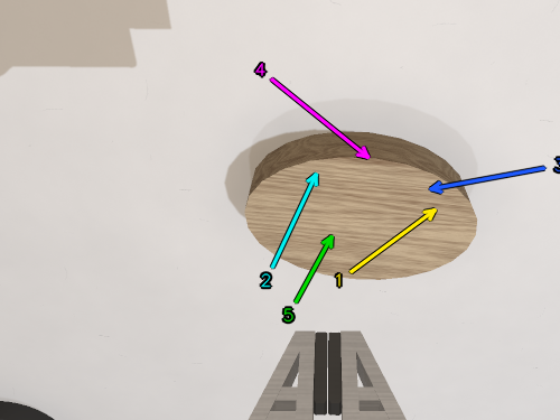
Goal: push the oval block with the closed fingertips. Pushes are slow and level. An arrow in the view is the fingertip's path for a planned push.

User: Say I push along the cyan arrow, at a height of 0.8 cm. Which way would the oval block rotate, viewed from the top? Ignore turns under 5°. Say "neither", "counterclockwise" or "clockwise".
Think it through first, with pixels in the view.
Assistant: The push goes from (272, 266) to (315, 174).
In the view, it goes mostly up.
The center of mass is at (360, 208). Projected to the push's height, it's at (360, 202).
The push's line passes left of the center of mass.
Pushing up, left of the center of mass, turns it clockwise.
Answer: clockwise
